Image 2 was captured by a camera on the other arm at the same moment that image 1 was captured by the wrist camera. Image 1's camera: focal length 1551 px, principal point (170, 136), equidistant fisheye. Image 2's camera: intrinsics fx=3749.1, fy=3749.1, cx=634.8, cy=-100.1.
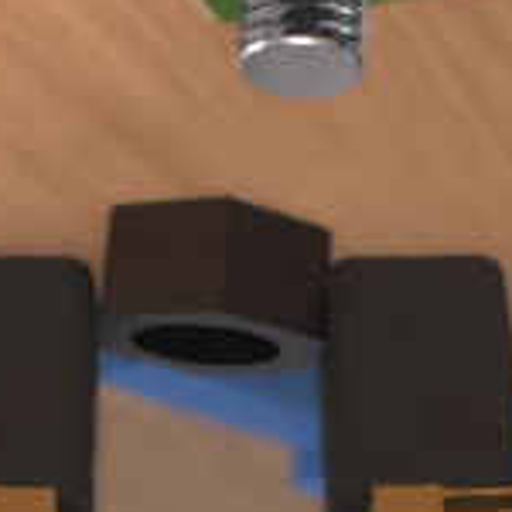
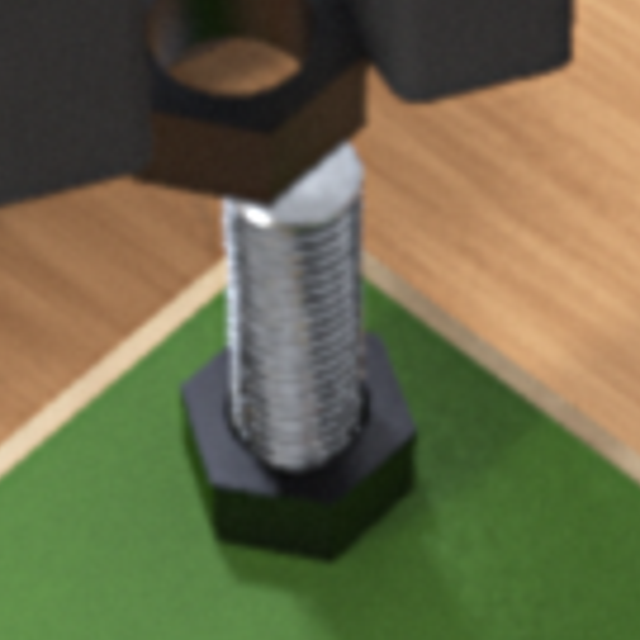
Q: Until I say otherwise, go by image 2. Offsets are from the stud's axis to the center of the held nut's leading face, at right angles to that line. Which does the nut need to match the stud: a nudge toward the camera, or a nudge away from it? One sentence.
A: It needs a nudge away from the camera.
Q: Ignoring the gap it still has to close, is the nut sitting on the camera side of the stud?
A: Yes
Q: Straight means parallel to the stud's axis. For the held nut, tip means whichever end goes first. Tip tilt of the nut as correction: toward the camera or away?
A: As correction, the tip should be tilted 2.5° toward the camera.
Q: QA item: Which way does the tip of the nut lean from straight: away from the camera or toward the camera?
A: The tip leans 2.5° away from the camera.
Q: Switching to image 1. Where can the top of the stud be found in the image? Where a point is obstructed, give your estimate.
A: (299, 71)
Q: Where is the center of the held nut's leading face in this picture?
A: (215, 235)
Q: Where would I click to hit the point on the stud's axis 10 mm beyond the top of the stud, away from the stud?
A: (289, 223)
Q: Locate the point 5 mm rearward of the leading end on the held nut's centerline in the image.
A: (208, 316)
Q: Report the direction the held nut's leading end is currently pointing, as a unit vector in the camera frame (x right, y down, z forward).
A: [0.10, -0.92, 0.38]
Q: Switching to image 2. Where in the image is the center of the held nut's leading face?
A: (231, 103)
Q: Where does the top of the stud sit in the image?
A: (293, 171)
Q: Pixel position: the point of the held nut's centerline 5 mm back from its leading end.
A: (231, 47)
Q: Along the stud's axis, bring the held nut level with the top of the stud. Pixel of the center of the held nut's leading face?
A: (236, 220)
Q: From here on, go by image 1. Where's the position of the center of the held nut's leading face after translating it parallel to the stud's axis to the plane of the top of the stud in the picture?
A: (230, 81)
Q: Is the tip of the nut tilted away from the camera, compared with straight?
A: No
